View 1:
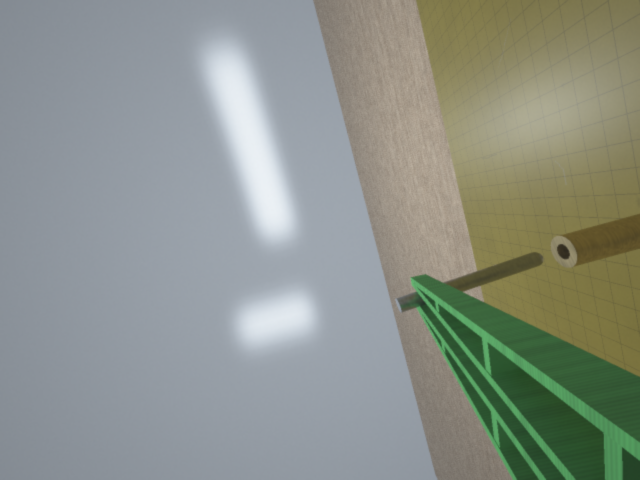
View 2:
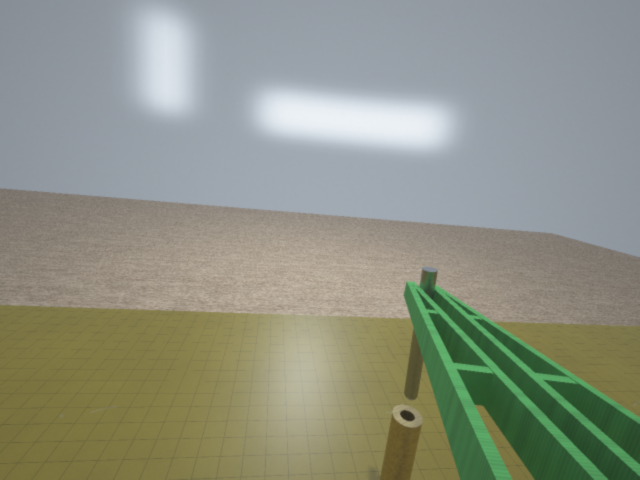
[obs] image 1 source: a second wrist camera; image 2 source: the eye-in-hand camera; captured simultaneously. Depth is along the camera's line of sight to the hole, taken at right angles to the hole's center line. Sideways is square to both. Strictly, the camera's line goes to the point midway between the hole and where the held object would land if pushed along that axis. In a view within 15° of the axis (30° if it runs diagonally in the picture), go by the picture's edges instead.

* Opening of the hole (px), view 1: (563, 251)
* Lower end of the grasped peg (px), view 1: (541, 257)
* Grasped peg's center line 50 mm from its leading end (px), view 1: (409, 301)
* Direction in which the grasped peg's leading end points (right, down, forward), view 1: [0.95, -0.32, 0.01]
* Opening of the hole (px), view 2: (407, 415)
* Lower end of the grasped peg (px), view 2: (410, 398)
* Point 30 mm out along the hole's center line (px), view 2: (420, 348)
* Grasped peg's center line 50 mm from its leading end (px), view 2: (428, 279)
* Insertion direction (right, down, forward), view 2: [-0.10, 0.97, 0.24]
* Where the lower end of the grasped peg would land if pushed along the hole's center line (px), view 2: (406, 414)
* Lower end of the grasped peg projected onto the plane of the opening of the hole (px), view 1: (562, 251)

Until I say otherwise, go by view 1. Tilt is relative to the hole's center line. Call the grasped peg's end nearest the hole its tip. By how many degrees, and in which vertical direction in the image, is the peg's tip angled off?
3° up

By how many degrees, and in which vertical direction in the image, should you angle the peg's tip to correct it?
3° down

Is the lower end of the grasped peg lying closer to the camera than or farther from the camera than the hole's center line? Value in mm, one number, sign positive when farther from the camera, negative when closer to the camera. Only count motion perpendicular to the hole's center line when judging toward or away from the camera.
+0.5

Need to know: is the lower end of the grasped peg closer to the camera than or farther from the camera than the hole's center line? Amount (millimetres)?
Farther, 0.5 mm
